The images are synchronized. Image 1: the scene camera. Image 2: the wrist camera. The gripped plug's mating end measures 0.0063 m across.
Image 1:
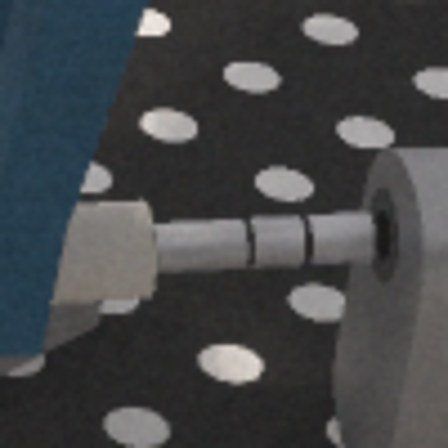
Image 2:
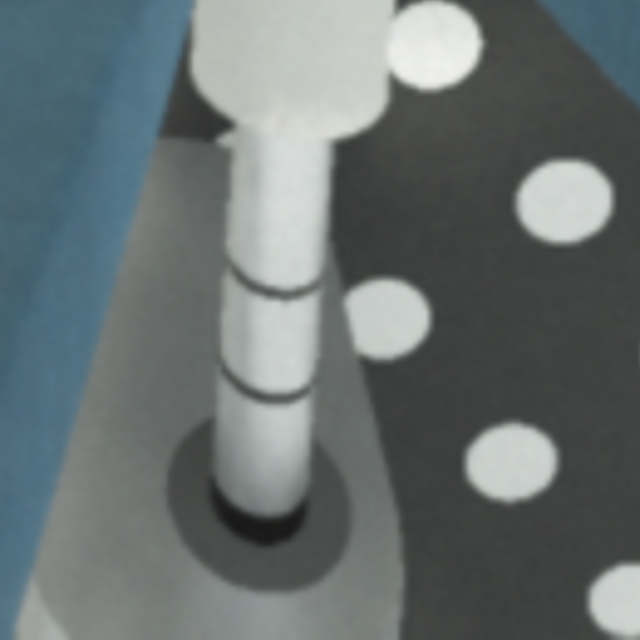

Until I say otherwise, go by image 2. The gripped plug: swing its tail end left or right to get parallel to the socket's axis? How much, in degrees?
left, 0.8°

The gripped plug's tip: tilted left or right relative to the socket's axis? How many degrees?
left, 0.8°

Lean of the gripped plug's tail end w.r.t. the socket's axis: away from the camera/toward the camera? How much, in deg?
away, 4.0°

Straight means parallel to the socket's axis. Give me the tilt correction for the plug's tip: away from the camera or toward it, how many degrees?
Away from the camera, 4.0°
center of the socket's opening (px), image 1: [383, 235]
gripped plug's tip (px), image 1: [375, 236]
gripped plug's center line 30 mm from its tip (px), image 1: [146, 249]
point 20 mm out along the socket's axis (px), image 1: [232, 238]
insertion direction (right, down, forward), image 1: [0.98, 0.00, 0.18]
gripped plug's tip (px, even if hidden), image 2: [258, 484]
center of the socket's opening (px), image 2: [258, 496]
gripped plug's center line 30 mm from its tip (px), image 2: [287, 76]
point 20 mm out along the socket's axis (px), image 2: [271, 244]
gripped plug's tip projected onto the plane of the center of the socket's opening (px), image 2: [258, 495]
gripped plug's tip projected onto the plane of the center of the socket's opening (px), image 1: [383, 236]

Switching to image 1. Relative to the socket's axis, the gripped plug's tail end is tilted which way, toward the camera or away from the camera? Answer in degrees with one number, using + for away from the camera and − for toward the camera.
3.5

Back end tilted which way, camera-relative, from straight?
Away from the camera.
